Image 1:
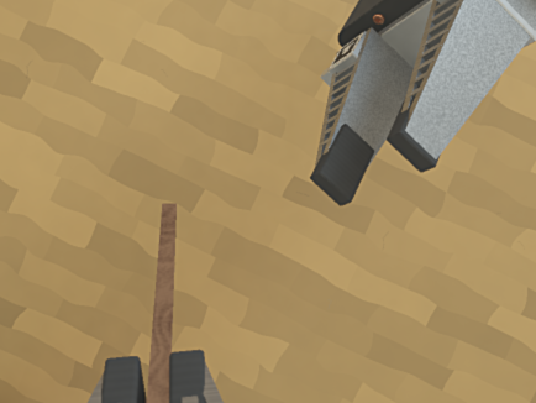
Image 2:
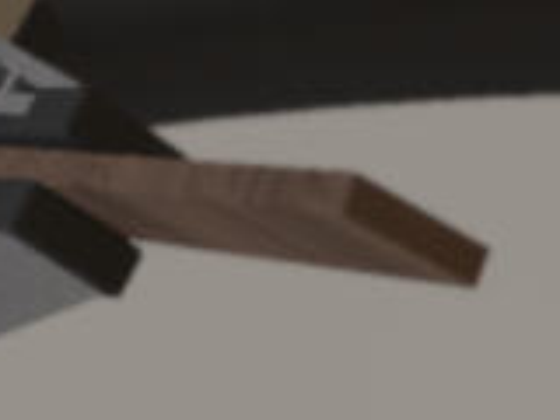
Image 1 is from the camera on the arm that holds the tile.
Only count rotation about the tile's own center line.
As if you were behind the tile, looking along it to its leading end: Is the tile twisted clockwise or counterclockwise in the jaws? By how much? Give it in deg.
Clockwise, 7°

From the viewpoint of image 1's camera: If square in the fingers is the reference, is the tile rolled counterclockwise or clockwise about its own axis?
Clockwise

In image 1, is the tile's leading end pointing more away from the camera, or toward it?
Away

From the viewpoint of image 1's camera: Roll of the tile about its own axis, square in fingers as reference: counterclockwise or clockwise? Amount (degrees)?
Clockwise, 7°

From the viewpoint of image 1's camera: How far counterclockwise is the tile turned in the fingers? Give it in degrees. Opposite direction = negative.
-7
